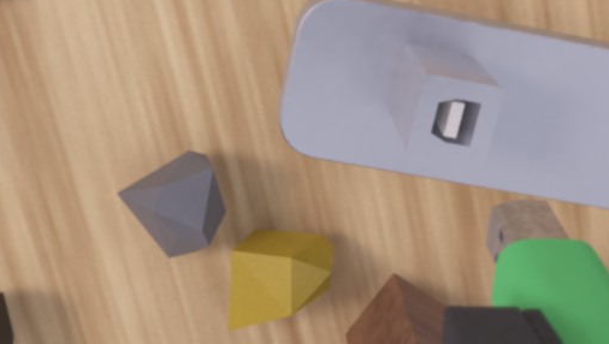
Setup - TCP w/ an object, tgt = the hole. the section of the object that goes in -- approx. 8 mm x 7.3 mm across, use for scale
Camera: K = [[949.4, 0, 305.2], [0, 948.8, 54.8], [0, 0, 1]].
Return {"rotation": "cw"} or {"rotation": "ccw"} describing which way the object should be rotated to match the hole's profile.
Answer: {"rotation": "cw"}
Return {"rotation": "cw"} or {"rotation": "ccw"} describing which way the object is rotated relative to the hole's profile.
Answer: {"rotation": "ccw"}
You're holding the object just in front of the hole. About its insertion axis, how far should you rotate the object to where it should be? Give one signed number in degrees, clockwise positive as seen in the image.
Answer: +9°
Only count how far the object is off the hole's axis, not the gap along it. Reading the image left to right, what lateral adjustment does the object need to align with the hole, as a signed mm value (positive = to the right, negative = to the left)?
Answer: +0.9 mm
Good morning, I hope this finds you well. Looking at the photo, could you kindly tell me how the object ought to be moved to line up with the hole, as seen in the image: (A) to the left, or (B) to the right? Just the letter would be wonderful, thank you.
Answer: B
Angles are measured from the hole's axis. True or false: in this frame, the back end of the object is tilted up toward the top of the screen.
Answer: False
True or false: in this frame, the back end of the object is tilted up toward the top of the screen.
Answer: False
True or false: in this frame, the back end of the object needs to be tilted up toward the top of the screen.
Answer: True
